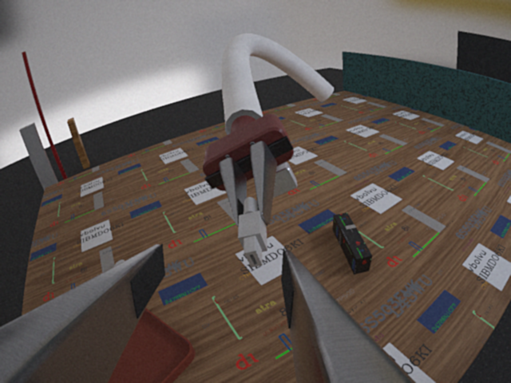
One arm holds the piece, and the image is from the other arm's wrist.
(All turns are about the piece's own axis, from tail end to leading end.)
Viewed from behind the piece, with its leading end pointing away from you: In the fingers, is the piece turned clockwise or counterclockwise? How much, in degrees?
counterclockwise, 12 deg
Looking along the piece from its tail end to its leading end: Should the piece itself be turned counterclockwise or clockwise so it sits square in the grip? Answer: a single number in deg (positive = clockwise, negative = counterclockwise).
12
